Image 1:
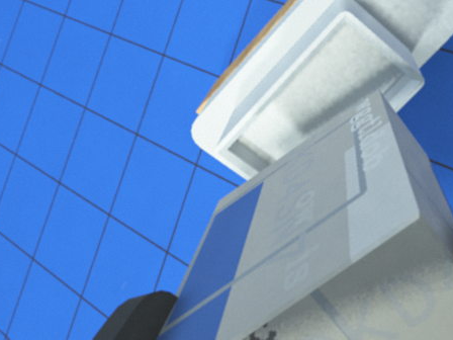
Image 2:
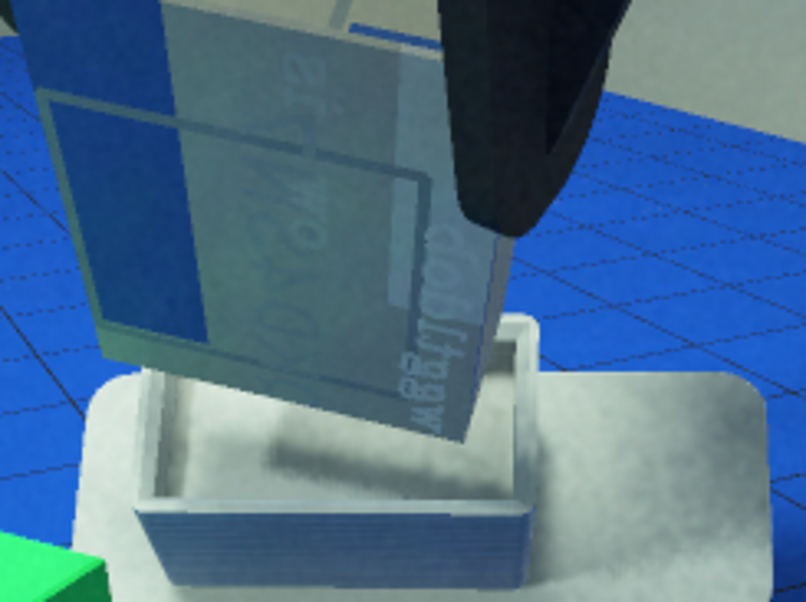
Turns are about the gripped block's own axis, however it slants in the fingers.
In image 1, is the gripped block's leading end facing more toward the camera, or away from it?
away

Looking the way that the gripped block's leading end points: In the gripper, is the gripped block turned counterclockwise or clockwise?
counterclockwise

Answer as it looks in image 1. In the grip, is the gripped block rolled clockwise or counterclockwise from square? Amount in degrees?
18° counterclockwise

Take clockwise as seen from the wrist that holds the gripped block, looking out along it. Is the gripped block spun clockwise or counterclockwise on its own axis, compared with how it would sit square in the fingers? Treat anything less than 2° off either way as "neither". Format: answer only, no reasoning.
counterclockwise
